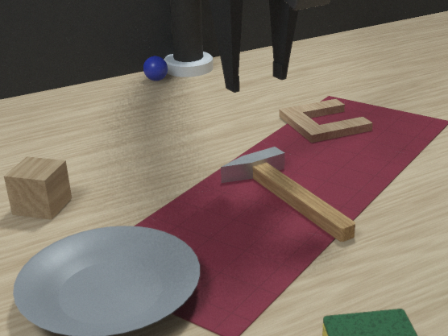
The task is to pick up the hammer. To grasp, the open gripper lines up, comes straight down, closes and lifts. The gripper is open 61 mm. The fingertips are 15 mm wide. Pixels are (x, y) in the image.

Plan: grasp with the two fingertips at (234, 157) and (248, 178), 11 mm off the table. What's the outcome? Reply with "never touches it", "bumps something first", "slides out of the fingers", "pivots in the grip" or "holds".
holds
